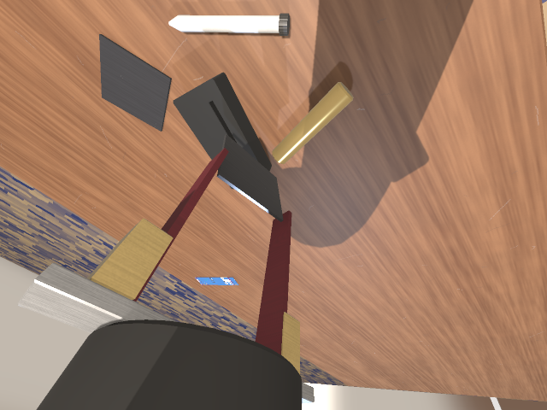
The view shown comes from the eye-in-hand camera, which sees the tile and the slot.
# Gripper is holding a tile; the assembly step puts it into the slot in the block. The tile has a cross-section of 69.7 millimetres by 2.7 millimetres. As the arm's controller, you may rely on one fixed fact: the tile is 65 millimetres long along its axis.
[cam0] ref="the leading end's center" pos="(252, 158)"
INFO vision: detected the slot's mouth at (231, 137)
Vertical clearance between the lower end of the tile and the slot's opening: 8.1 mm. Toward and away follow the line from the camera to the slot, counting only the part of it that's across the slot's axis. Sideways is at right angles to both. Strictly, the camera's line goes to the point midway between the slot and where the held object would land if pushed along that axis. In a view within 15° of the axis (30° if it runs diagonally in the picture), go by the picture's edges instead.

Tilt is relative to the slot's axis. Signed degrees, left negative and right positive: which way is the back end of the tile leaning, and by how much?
+14°

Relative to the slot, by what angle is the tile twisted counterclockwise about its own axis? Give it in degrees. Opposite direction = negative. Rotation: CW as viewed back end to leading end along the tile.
+17

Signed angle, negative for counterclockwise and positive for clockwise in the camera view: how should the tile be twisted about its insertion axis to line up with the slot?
17°

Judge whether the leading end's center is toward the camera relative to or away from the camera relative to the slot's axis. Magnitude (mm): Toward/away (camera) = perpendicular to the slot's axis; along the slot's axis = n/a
0.6 mm away
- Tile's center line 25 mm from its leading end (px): (253, 172)
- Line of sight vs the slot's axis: 33°
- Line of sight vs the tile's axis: 30°
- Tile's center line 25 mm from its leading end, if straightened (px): (245, 171)
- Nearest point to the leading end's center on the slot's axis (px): (228, 140)
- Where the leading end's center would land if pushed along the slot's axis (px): (254, 154)
